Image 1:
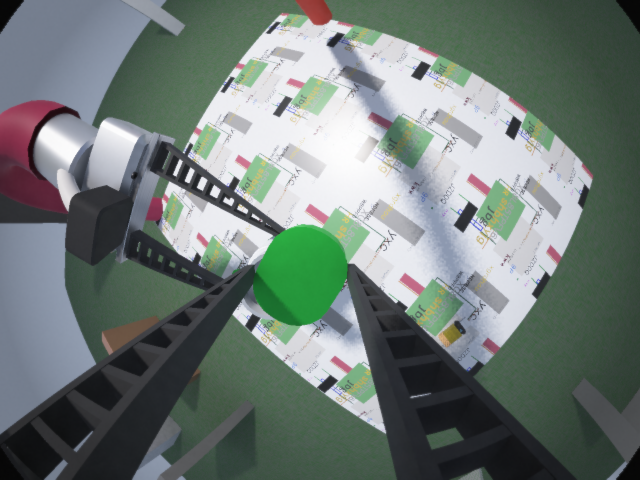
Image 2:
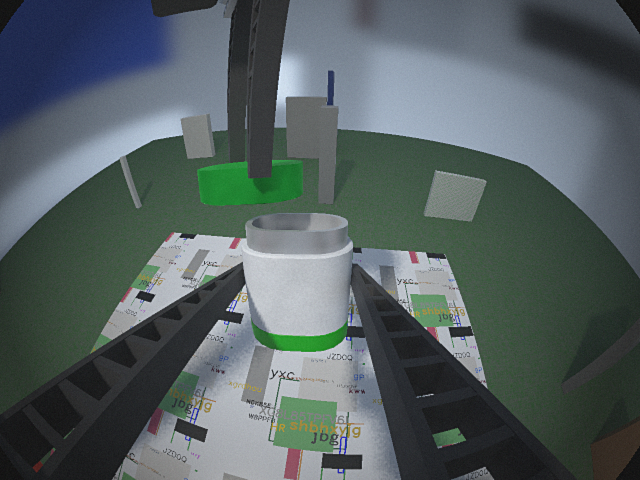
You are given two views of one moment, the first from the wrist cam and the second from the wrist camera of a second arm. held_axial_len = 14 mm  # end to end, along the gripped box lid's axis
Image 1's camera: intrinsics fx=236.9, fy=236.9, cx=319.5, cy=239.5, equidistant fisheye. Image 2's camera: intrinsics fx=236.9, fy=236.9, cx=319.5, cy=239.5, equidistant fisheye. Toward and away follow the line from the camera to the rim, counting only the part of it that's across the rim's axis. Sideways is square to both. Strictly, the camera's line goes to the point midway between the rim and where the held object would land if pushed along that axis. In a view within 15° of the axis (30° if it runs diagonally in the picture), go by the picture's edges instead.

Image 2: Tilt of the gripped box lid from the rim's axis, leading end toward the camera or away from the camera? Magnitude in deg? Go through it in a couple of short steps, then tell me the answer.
If it were straight, the gripped box lid would be seen about 83° from end-on
It's seen about 79° from end-on
Its rear end leans 83 - 79 = 4° toward the camera, so its leading end points away from the camera
Answer: Away, 4°
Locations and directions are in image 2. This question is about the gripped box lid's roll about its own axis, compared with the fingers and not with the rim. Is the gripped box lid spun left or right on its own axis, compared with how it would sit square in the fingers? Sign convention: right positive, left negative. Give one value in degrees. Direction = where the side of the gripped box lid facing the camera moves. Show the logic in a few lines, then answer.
Across its leading end, its midline runs from [206, 196] to [302, 193]
Square in the fingers, that would run from [200, 202] to [298, 188]
So it's rolled about 30° left
Answer: -30
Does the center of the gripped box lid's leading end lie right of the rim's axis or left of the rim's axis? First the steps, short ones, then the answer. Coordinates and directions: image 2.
Leading end at [251, 194], rim at [296, 220]
Gap along the axis ≈ 9.4 mm
Pushed straight on, it lands at [252, 215]
Its miss has a component of 43.8 px left
Scale that way ≈ 2.38 px/mm
Offset = 43.8 / 2.38 = 18.4 mm
Answer: Left
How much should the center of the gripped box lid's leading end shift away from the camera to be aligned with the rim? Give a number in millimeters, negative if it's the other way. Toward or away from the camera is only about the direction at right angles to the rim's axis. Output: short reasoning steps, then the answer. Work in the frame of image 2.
Image 2: leading end at [251, 194], rim at [296, 220]
Image 1: leading end at [302, 271], rim at [269, 288]
Let g be the gap along the axis, d the offset away from image 2's camera, and s the offset to the right in image 2
s ≈ -18.4 mm
In image 2 it looks 12.0 mm out along the axis: 0.97 g + 0.23 d + 0.02 s = 12.0
In image 1 it looks 10.1 mm across the axis (right is positive): 0.98 d + 0.21 s = 10.1
Solving: g = 9.4 mm, d = 14.2 mm
Answer: -14.2
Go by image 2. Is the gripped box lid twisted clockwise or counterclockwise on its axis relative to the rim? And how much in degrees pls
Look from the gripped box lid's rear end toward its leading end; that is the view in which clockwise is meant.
0°
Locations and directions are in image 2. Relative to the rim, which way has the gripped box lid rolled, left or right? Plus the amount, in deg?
0°
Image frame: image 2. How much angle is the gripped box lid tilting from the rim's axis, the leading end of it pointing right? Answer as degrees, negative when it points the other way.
+1
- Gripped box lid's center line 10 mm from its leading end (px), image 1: [299, 277]
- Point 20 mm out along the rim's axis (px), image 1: [261, 304]
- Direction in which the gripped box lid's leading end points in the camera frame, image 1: [0.07, -0.15, 0.99]
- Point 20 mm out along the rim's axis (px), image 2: [296, 169]
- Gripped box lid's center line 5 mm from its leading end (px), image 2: [250, 183]
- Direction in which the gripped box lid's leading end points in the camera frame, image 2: [0.00, 0.92, 0.39]
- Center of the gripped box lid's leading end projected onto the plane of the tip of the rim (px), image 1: [304, 265]
